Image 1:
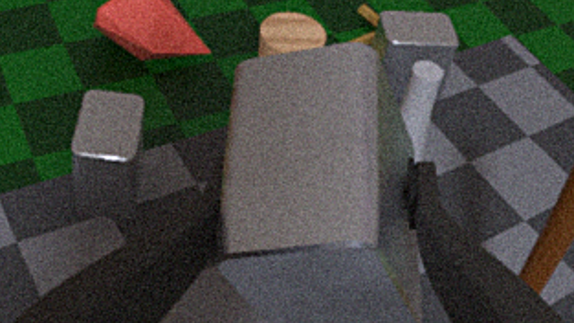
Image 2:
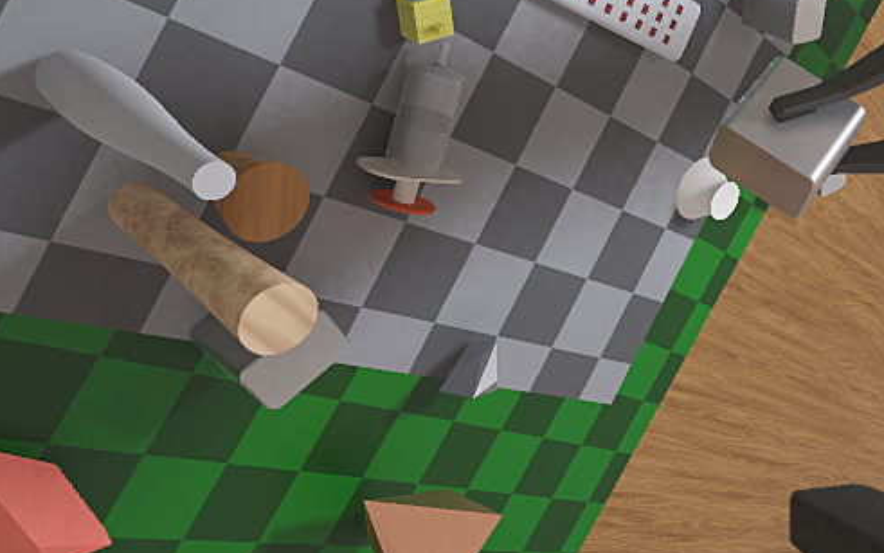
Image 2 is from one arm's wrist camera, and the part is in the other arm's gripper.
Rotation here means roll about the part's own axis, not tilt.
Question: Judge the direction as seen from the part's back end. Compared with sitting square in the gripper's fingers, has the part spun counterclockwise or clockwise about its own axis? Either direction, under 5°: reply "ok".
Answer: Counterclockwise

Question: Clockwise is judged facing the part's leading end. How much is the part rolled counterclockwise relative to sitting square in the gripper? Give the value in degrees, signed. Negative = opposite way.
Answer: -14

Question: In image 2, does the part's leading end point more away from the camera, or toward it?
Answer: Toward
